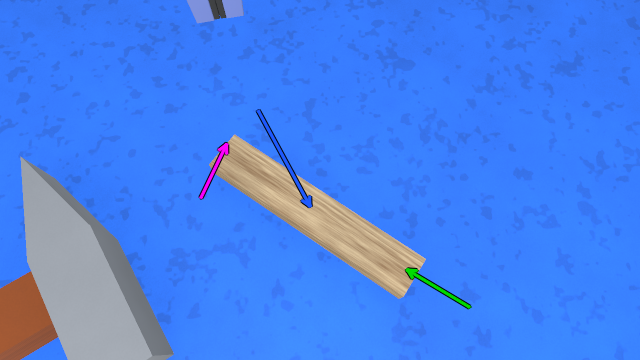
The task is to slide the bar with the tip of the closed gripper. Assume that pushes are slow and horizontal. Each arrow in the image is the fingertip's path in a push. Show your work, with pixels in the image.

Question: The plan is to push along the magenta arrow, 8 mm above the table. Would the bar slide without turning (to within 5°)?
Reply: Center of mass: [313, 213]
Path: [201, 197] to [226, 144]
Looking along the push, its line passes 61 mm left of the center of mass.
Pushing on the left turns it clockwise.
Answer: No
